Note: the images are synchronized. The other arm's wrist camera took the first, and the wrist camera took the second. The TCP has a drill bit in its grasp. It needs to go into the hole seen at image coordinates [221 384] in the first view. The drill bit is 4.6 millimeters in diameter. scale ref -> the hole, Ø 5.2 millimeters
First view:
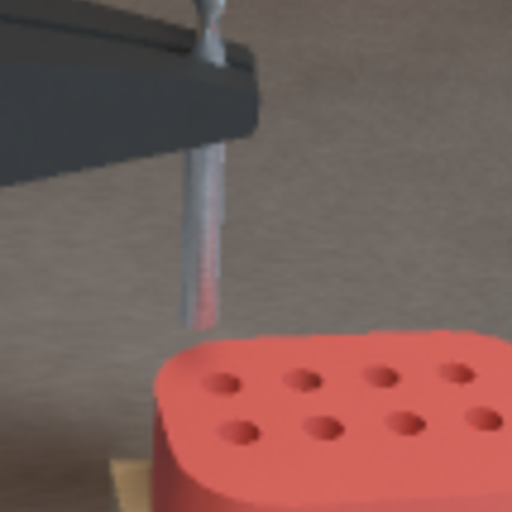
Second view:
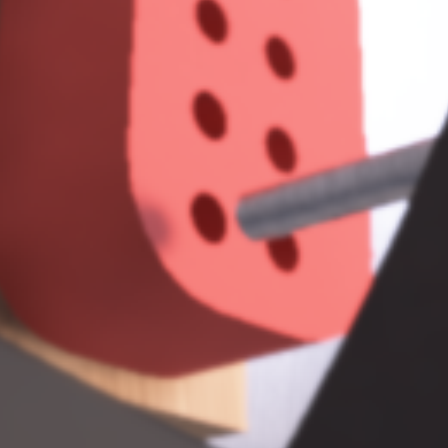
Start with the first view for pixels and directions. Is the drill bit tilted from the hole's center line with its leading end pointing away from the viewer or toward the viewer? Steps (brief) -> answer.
Leading end at (198, 322)
30 mm back along its center line: (205, 99)
If it were straight, that would be at (208, 96)
The difference has a component of 2.7 px toward the viewer
At about 3.19 px/mm, that's 2.7 / 3.19 = 0.8 mm
Its tail end leans asin(0.8 / 30) = 2° that way, so its leading end points away from the viewer
So: away
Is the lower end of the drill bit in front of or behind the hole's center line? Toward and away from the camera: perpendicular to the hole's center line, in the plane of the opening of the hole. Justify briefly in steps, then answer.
The first view: leading end at (198, 322), hole at (221, 384)
The second view: leading end at (248, 218), hole at (209, 218)
Let g be the gap along the axis, d the offset away from the first view's camera, and s the offset to the right in the first view
s ≈ -3.4 mm
In the first view it looks 7.4 mm out along the axis: 0.84 g + 0.54 d + 0.01 s = 7.4
In the second view it looks 3.2 mm out along the axis: 0.77 g - 0.48 d + 0.43 s = 3.2
Solving: g = 7.4 mm, d = 2.2 mm
So: behind
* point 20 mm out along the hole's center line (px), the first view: (231, 242)
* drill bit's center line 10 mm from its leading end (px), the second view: (339, 192)
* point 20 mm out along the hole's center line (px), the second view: (381, 159)
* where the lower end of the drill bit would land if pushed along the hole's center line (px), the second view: (187, 238)
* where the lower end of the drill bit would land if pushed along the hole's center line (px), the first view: (195, 372)
